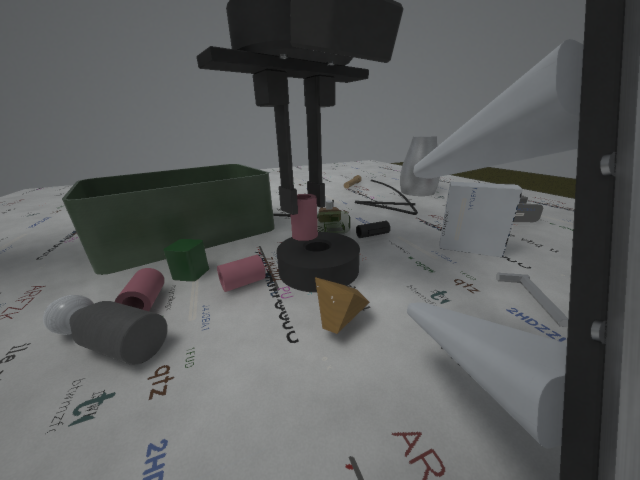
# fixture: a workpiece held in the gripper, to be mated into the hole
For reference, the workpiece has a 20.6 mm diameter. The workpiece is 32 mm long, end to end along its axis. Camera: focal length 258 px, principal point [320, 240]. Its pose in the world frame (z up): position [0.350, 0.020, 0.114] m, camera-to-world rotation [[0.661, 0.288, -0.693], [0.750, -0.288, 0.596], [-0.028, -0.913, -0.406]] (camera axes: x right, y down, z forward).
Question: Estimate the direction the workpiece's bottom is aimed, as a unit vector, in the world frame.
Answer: [0.00, 0.00, -1.00]

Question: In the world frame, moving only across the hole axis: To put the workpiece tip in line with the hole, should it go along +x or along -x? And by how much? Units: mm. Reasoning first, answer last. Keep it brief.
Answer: Move right ≈ 9.8 mm, along [0.62, 0.78, 0.00]
Move to the far side ≈ 8.3 mm, along [-0.78, 0.62, 0.00]
x: 9.8 × 0.62 + 8.3 × -0.78 = -0.4 mm
Answer: 0.4 mm -x

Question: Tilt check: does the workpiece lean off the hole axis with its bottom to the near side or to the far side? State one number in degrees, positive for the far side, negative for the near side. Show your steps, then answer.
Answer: If it were straight, the workpiece would be seen about 67° from end-on
It's seen about 67° from end-on
Its back end leans 67 - 67 = 0°
Answer: 0

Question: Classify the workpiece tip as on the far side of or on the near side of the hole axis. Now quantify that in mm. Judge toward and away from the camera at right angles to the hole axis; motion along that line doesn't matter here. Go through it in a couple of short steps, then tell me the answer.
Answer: Bottom at [305, 235], hole at [317, 244]
Gap along the axis ≈ 12.8 mm
Pushed straight in, it lands at [305, 249]
Its miss has a component of 4.2 px to the near side
Scale that way ≈ 0.51 px/mm
Offset = 4.2 / 0.51 = 8.2 mm
Answer: 8.2 mm to the near side

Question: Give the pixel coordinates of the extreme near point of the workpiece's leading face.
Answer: [304, 240]

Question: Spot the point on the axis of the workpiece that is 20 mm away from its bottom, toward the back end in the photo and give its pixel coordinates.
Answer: [303, 211]

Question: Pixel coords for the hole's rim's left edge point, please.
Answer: [305, 245]

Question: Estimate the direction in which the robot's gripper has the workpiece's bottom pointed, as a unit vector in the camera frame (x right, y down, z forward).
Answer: [0.03, 0.91, 0.40]

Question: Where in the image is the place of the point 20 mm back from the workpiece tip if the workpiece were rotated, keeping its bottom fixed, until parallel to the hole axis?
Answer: [303, 211]
